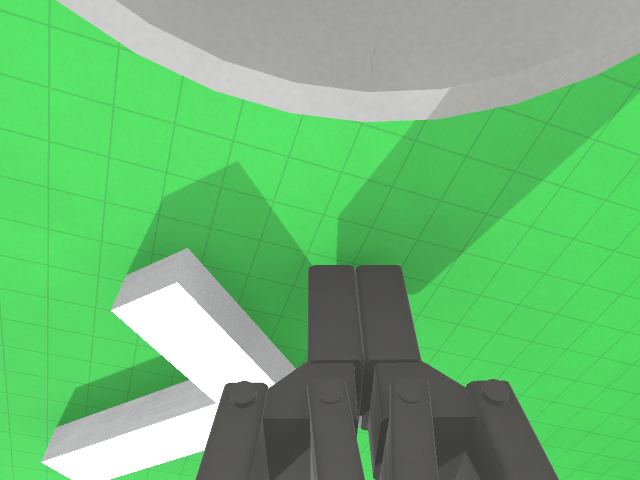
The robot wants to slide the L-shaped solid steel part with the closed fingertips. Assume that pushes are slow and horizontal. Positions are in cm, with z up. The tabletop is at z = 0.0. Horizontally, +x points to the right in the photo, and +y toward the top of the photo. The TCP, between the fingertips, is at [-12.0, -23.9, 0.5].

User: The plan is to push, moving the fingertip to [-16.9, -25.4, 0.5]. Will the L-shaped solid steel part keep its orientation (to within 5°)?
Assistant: No.

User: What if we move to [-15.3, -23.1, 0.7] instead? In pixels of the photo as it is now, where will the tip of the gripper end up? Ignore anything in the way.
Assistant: [215, 285]
